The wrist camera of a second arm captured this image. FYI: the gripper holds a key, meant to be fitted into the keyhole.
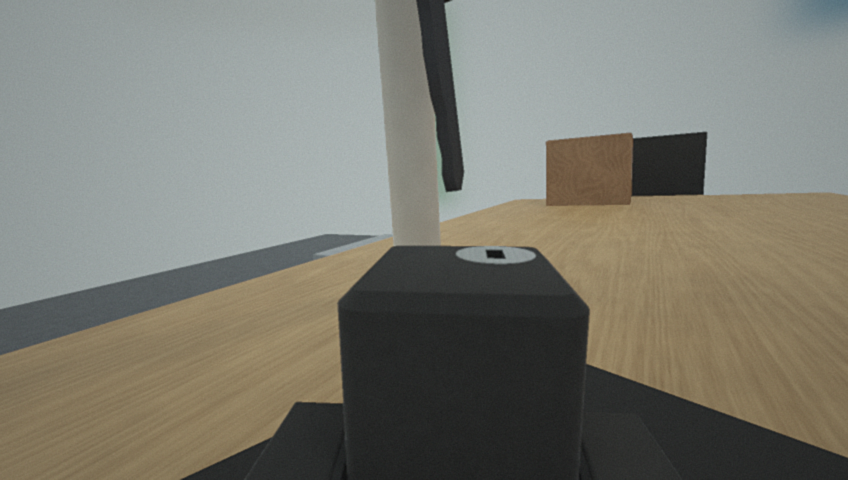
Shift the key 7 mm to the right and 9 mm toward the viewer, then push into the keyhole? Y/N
No. Swing the key's back end 7° to the right, pivoting on its tip. Roll it 23° anticlockwise, as seen from its back end. Then make that move, and guide it straight in.
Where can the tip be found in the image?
[453, 191]
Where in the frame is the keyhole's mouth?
[495, 254]
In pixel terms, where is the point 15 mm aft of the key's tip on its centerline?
[442, 102]
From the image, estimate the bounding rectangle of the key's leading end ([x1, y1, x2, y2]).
[445, 190, 461, 192]
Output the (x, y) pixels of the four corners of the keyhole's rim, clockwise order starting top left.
[485, 249], [502, 249], [506, 259], [487, 258]
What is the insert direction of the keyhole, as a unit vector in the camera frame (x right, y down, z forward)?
[0.01, 0.98, 0.18]
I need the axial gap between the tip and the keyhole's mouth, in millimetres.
9
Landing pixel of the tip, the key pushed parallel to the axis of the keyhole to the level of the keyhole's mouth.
[453, 242]
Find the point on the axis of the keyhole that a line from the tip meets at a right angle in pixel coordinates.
[496, 194]
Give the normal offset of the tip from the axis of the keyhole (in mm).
11
